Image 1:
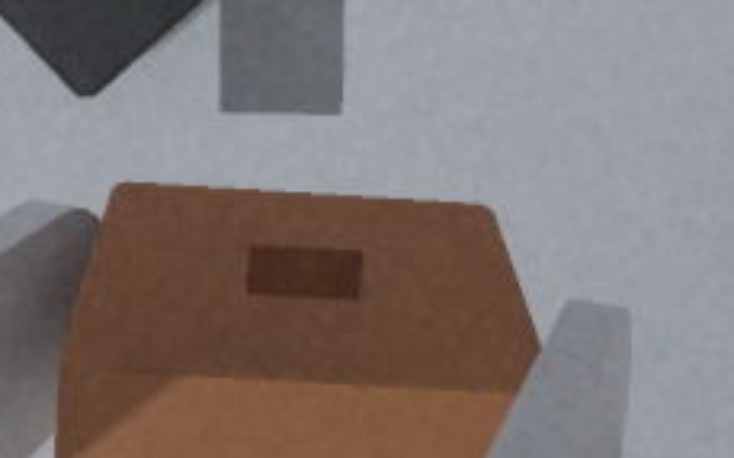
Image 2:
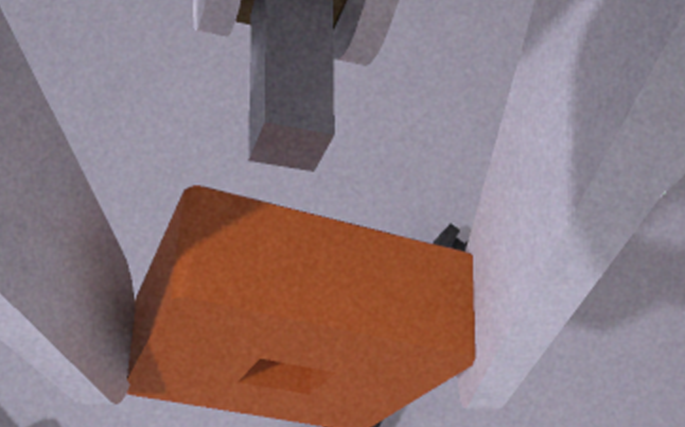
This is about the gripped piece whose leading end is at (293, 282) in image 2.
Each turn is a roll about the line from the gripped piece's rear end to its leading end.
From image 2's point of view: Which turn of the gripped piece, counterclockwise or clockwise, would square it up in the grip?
counterclockwise
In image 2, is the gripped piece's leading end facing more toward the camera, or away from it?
away
